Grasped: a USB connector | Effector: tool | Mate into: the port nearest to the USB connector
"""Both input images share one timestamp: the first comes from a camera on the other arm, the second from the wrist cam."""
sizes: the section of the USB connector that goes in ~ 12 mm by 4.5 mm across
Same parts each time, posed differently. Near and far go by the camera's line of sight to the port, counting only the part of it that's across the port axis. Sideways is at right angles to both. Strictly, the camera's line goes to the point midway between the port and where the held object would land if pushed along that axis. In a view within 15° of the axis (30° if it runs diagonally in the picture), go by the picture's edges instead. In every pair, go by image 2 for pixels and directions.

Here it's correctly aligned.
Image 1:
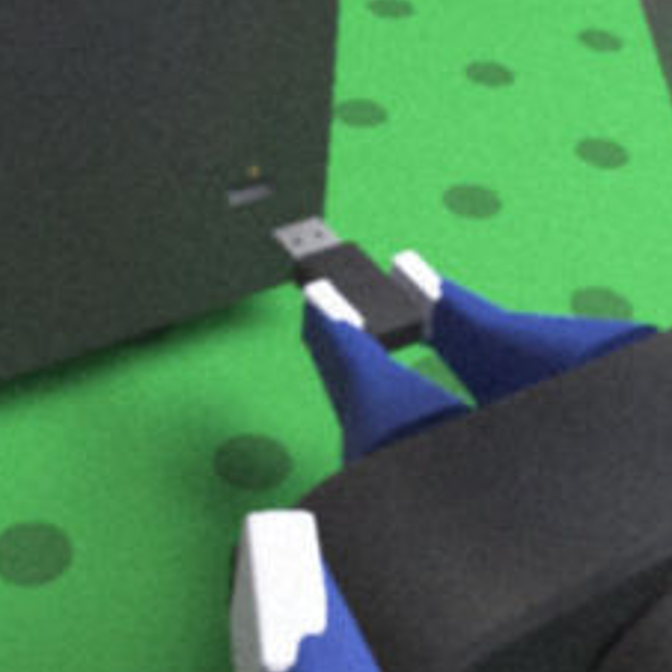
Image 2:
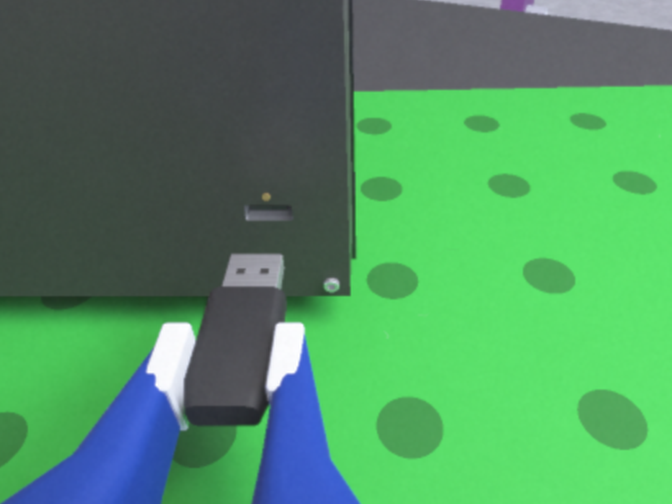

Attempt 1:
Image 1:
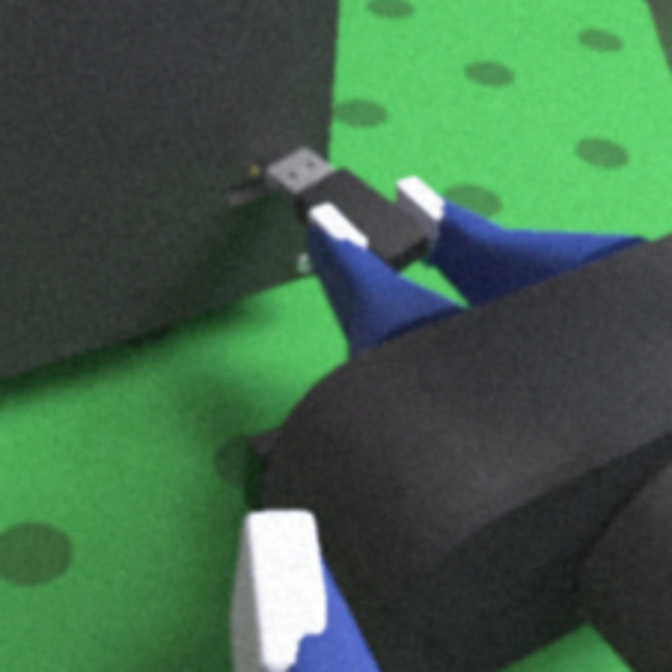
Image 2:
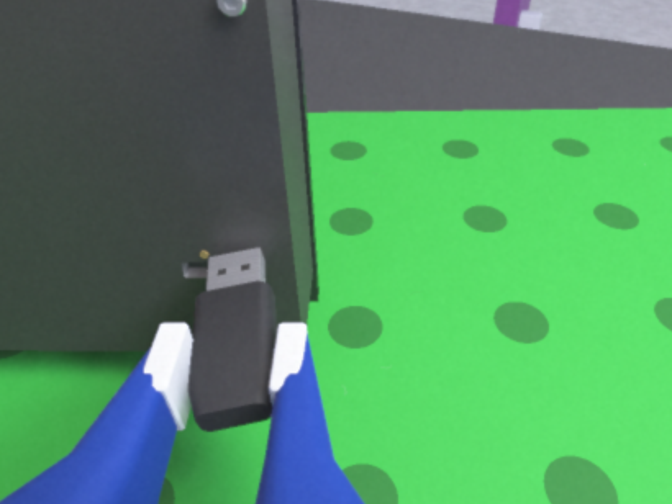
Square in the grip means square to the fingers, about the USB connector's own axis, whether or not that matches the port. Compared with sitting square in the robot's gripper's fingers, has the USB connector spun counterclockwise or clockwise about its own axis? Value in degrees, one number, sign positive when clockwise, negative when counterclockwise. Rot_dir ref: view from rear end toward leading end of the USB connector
-7

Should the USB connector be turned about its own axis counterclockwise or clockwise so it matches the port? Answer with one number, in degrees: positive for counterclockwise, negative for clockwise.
-7

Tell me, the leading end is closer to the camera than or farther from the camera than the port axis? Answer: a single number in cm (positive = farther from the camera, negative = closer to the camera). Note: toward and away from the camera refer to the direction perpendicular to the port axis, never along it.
-0.8

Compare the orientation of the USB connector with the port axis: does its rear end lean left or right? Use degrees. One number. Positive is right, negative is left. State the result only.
10
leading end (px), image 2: (236, 258)

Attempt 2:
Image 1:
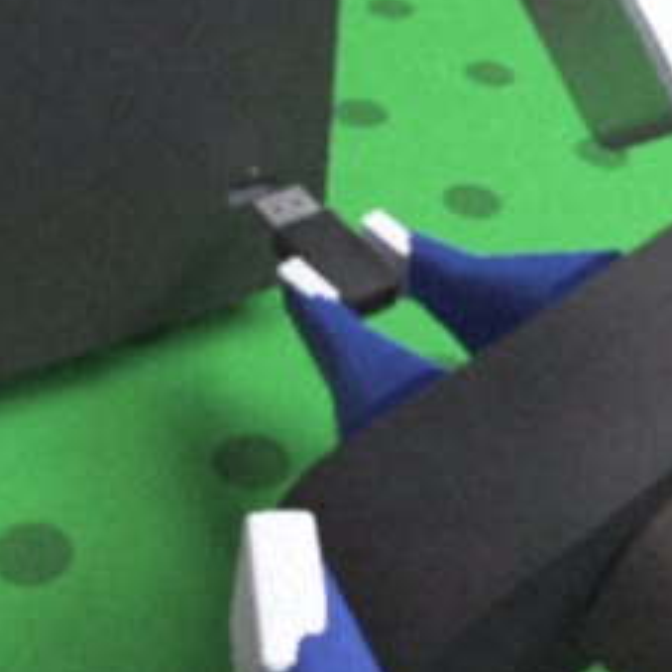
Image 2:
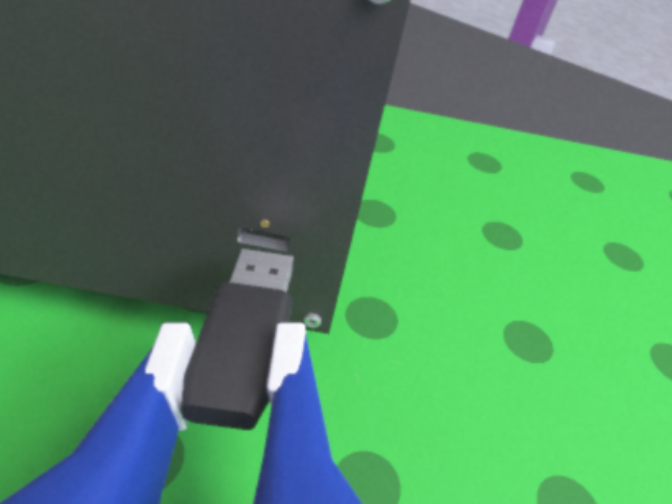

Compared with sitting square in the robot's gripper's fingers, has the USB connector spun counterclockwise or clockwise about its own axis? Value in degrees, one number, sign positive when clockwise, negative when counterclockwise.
8

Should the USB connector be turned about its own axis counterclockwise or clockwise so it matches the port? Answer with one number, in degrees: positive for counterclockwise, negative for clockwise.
-3
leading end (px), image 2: (267, 258)

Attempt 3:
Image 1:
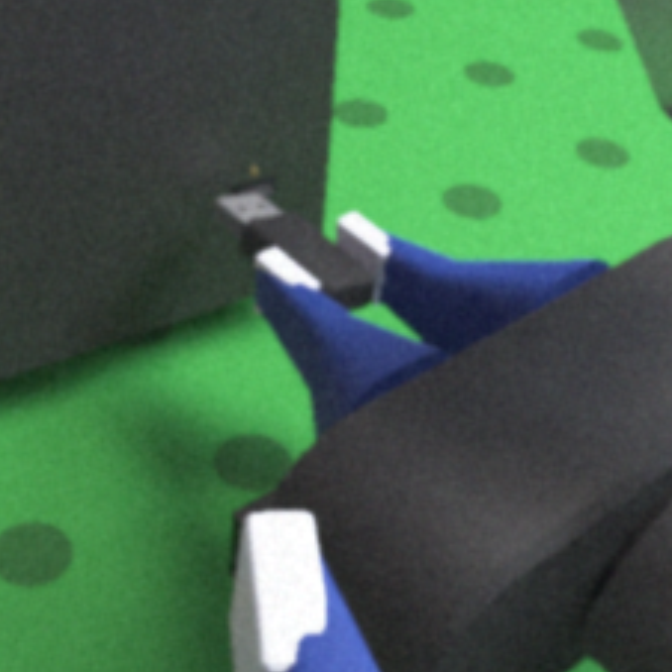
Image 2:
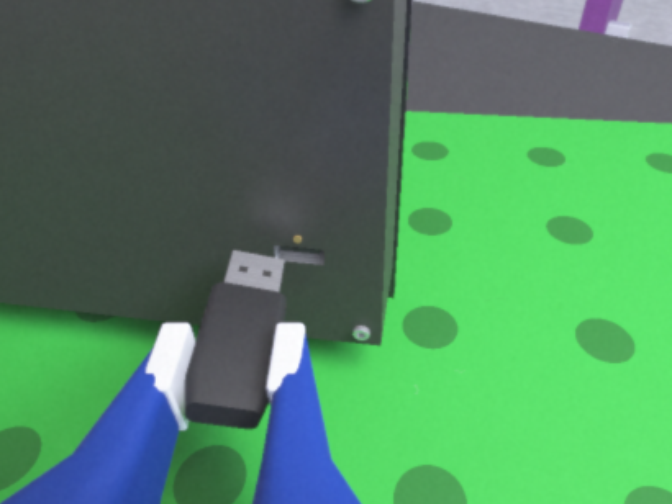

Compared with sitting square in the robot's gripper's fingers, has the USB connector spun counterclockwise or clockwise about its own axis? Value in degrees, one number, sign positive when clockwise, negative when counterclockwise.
15

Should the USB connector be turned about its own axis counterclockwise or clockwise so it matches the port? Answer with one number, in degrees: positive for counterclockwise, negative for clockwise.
15

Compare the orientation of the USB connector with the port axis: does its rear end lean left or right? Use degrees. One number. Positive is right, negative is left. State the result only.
8
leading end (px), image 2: (257, 261)
